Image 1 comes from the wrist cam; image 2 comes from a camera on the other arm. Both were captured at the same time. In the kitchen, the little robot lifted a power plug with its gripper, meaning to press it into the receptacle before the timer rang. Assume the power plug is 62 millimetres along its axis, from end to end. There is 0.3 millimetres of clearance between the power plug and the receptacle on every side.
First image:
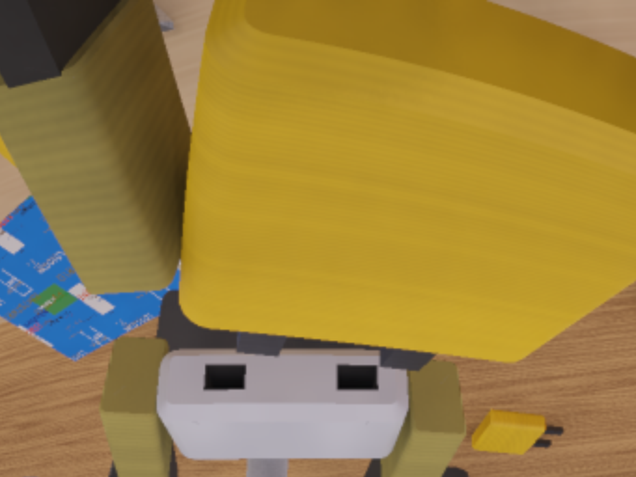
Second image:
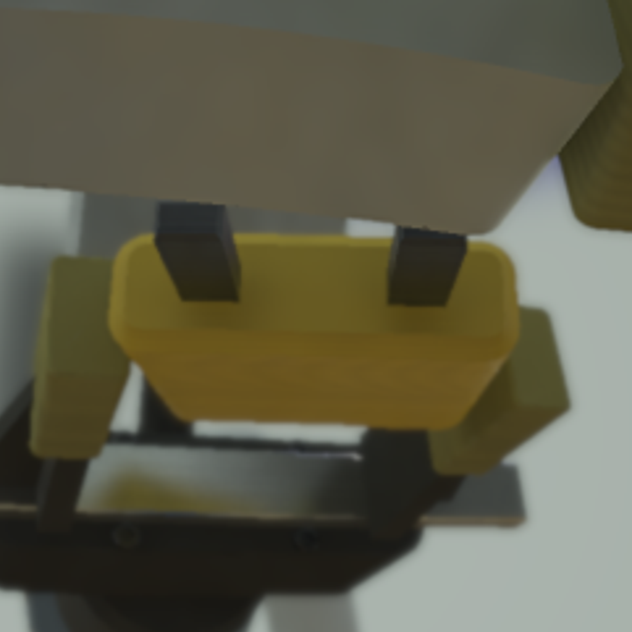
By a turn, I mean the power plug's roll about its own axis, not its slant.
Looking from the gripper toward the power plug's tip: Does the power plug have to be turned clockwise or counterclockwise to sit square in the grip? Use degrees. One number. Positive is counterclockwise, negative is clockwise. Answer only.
-2.9

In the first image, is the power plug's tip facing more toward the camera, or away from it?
away

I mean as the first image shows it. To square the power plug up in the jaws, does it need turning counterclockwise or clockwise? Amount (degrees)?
clockwise, 2.9°

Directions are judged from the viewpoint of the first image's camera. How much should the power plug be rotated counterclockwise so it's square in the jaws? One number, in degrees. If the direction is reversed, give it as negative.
-2.9
